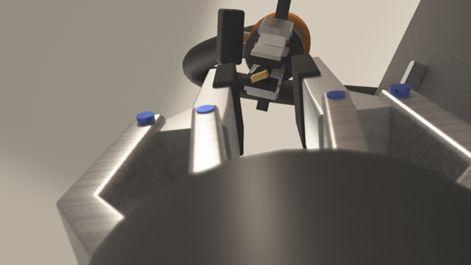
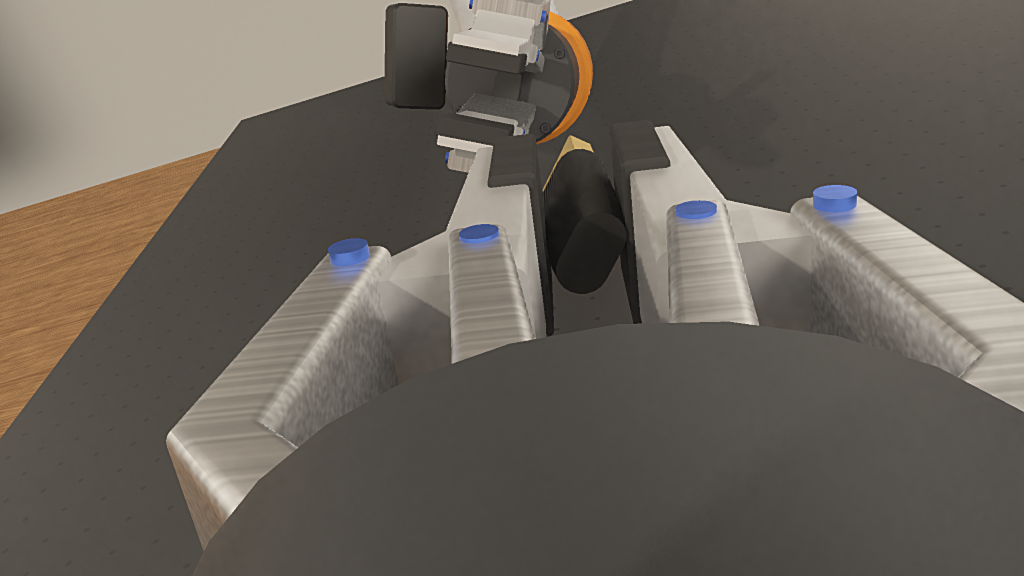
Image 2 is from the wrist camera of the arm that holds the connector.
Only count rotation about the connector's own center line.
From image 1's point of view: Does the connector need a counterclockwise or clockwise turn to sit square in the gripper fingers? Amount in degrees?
clockwise, 32°
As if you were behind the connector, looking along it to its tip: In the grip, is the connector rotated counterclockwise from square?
no
